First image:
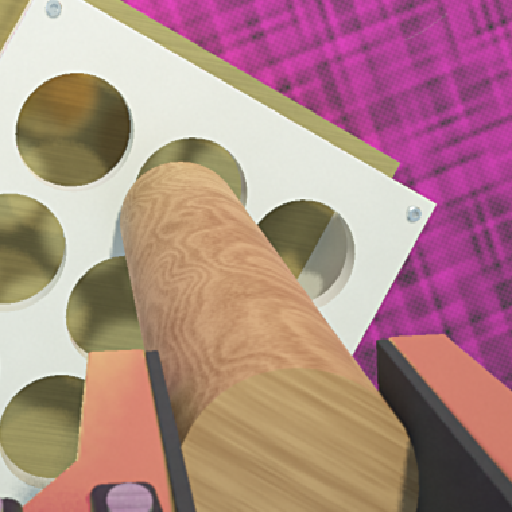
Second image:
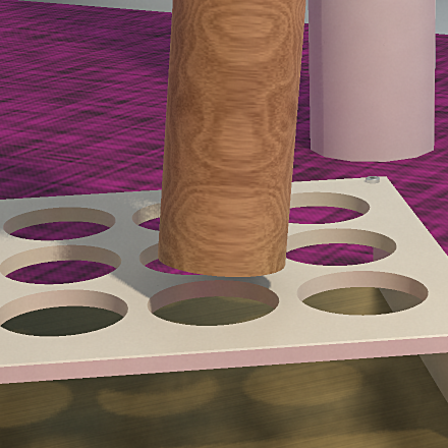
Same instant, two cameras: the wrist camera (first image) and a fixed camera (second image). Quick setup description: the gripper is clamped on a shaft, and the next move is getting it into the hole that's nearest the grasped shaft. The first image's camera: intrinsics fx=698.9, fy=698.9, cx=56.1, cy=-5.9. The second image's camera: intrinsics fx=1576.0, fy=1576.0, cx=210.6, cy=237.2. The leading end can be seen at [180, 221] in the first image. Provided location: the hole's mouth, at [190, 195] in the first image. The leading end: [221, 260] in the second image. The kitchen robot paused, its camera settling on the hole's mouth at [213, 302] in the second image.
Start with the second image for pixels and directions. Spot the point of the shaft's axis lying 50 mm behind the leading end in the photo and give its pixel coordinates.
[235, 59]
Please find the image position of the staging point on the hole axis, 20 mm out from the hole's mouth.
[210, 224]
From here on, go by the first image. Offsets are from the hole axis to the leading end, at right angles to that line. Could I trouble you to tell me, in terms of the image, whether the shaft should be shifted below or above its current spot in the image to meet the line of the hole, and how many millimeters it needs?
Above, 3.7 mm
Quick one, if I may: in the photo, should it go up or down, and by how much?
Up, 3.7 mm
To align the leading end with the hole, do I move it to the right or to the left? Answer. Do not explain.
Right
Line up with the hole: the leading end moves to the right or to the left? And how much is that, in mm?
Right, 5.6 mm
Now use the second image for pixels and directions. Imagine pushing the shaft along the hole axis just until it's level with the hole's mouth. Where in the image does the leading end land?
[222, 293]
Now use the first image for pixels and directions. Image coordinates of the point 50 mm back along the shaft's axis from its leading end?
[222, 318]
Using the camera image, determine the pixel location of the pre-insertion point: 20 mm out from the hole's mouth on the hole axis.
[215, 222]
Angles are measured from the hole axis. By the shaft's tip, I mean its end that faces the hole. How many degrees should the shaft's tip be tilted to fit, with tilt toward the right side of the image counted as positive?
-7°
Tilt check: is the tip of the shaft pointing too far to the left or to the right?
right
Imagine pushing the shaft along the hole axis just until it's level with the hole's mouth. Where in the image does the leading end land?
[170, 209]
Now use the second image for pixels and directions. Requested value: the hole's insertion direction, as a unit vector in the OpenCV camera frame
[0.03, 0.95, 0.30]
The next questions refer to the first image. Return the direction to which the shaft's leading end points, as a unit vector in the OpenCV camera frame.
[0.01, -0.05, 1.00]
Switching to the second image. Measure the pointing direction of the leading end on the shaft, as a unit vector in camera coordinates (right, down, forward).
[-0.07, 0.97, 0.23]
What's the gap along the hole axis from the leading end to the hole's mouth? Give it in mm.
8.7 mm
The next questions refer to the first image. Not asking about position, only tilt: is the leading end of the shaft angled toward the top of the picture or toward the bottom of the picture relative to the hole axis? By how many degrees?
0°
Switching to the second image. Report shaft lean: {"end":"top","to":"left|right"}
{"end":"top","to":"right"}
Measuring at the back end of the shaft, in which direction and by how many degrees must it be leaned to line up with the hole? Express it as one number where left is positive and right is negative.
+6°
